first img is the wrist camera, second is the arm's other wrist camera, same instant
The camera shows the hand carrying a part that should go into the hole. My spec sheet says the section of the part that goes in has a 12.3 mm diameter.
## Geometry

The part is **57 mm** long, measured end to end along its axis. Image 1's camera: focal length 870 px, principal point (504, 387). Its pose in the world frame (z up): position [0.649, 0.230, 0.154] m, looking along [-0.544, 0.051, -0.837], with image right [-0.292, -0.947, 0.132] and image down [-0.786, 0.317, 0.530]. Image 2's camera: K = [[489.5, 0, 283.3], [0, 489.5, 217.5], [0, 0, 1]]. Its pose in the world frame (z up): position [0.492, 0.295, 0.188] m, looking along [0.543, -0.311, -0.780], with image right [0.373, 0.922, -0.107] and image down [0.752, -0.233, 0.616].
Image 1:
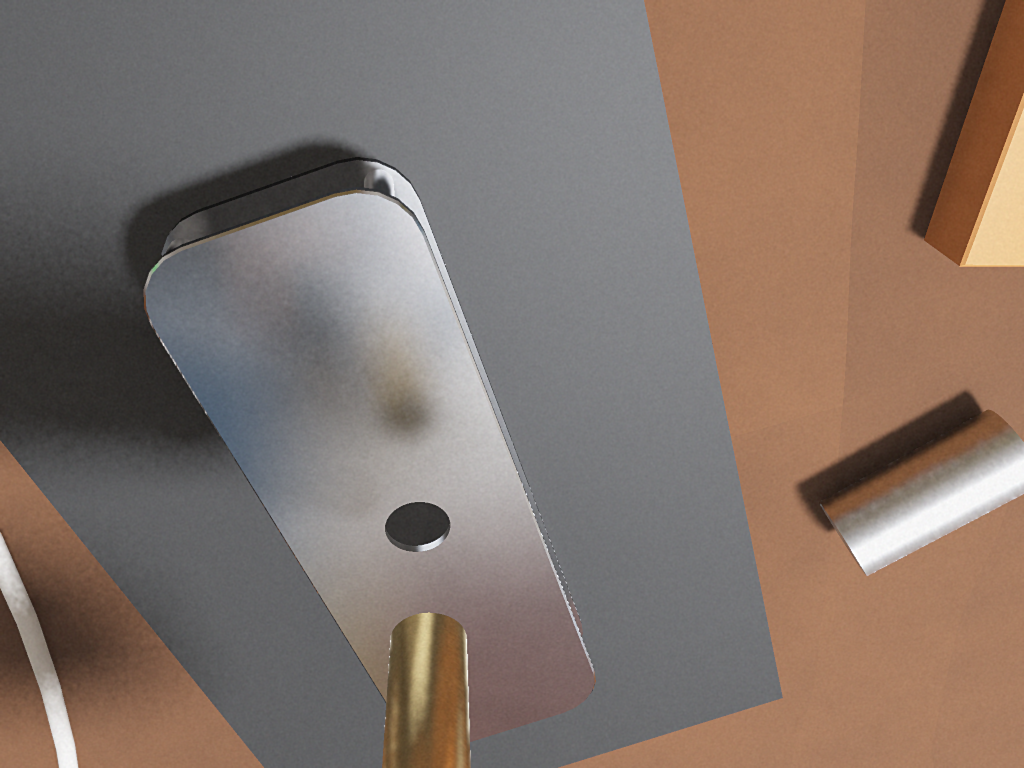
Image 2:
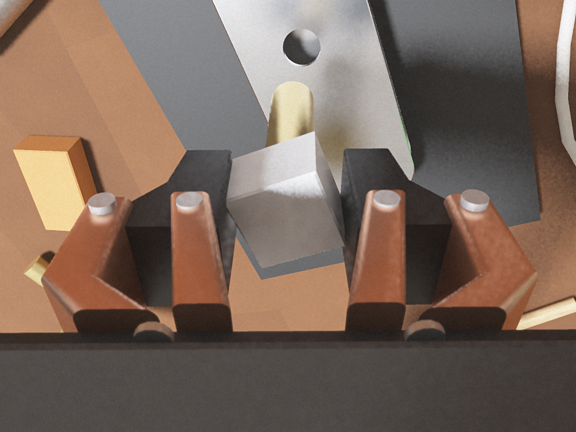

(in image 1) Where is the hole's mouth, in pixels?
(417, 527)
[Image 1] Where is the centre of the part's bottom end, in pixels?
(428, 639)
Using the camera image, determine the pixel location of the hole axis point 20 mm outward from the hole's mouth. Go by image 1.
(423, 603)
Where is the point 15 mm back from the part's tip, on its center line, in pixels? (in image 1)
(427, 719)
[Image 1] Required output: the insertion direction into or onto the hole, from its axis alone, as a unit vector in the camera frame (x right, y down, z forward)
[-0.13, -0.53, 0.84]
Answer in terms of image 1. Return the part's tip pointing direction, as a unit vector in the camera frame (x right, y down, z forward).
[-0.06, -0.53, 0.85]
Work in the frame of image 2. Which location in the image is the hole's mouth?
(301, 48)
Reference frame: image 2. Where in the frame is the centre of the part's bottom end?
(292, 101)
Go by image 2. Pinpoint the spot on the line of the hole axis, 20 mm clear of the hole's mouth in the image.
(296, 70)
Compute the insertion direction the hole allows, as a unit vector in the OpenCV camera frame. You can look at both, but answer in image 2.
[0.11, -0.62, 0.78]
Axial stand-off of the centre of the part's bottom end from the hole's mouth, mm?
32.2 mm
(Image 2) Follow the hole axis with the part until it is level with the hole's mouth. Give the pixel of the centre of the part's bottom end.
(301, 60)
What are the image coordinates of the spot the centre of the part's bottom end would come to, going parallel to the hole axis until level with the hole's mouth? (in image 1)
(418, 510)
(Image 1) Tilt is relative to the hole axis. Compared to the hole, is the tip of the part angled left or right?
Right.
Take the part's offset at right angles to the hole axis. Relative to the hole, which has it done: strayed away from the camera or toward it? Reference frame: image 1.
toward
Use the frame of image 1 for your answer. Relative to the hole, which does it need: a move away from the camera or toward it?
away
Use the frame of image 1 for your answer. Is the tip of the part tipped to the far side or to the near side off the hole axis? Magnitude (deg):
0°
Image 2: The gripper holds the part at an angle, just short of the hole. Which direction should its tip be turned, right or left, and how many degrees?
Right, 4 degrees
